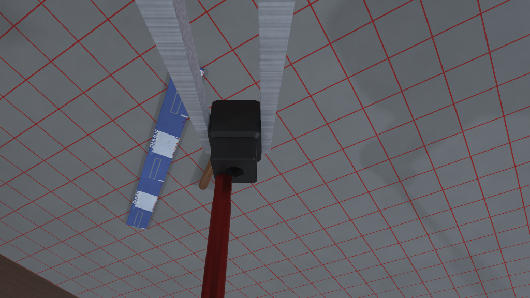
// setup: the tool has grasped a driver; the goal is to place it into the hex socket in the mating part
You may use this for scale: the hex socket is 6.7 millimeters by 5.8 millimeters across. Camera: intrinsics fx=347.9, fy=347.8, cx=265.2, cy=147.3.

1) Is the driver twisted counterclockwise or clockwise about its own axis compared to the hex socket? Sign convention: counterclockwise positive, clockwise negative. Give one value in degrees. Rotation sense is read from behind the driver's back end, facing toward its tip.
-0.6
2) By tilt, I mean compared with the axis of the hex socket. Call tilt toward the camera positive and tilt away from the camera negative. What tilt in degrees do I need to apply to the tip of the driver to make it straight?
+5.4°
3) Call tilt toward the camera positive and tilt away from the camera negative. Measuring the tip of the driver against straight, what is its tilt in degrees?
-5.4°
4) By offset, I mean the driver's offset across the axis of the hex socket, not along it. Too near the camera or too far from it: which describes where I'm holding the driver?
Too far from it.
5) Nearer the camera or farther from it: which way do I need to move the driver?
Nearer the camera.
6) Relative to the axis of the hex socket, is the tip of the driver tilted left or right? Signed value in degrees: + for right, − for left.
0.8
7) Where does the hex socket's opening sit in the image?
[234, 171]
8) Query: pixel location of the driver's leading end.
[224, 177]
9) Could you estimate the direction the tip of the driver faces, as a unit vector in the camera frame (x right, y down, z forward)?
[0.00, -0.76, 0.65]
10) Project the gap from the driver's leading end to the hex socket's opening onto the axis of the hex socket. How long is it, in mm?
0.4 mm
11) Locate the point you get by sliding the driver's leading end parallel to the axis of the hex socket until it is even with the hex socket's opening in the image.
[224, 176]
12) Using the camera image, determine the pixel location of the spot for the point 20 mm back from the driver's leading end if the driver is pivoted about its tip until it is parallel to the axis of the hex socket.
[219, 236]
